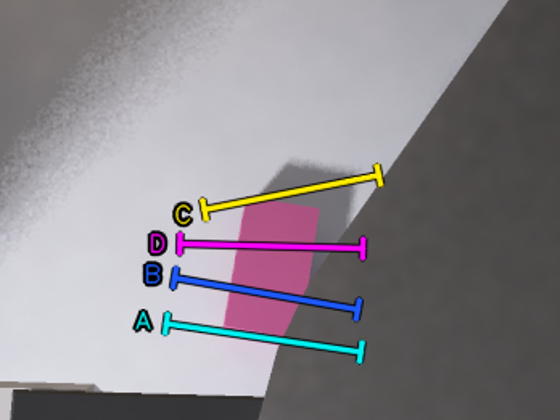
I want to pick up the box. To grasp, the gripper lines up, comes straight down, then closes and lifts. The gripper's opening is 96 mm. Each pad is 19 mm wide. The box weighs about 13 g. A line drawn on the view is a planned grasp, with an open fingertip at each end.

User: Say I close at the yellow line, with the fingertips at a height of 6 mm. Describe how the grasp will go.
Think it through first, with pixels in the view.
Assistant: Open fingertips: (204, 209) and (378, 175)
Way in: clear.
The fingers overlap it by 14 mm from their tips.
They meet a corner or a slope.
That's too steep for friction to hold.
Answer: It slips out as the fingers close.
